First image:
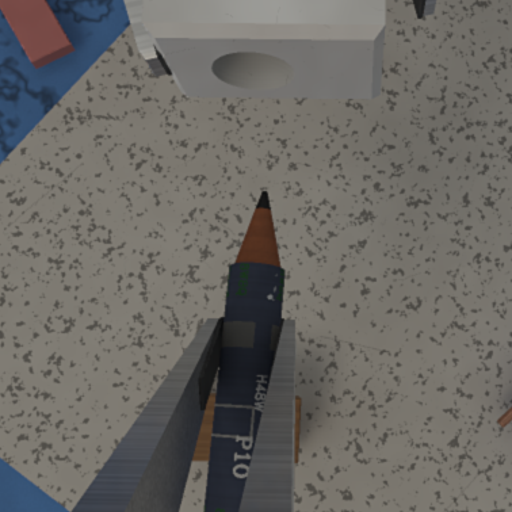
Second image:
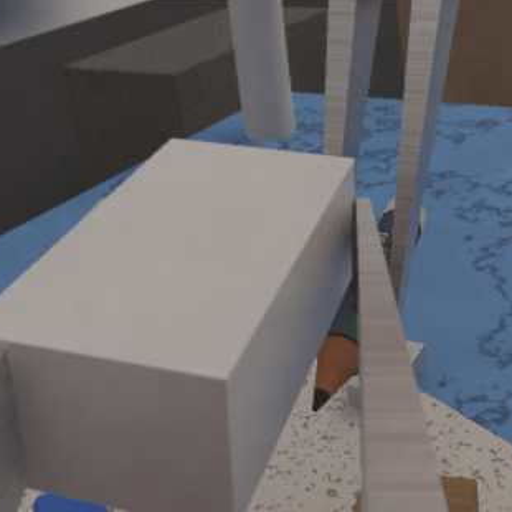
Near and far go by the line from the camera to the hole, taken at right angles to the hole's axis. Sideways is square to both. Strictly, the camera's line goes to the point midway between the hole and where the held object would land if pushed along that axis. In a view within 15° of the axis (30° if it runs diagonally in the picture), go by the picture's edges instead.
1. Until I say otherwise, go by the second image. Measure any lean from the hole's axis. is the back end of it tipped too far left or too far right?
right
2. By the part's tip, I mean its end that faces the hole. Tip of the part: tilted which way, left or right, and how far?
2° to the left
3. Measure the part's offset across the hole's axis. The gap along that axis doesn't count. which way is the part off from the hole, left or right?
right
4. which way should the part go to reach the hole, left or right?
left
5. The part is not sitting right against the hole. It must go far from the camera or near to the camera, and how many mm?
Near to the camera, by 56.0 mm.
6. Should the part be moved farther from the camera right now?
No
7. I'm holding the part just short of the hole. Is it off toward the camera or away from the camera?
It's off away from the camera.
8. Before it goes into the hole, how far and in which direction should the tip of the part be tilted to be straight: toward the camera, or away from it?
3° toward the camera
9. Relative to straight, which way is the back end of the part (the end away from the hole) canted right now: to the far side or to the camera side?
Camera side
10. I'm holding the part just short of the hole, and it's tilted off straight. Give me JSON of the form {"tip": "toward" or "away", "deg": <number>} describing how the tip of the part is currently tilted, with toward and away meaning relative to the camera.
{"tip": "away", "deg": 3}
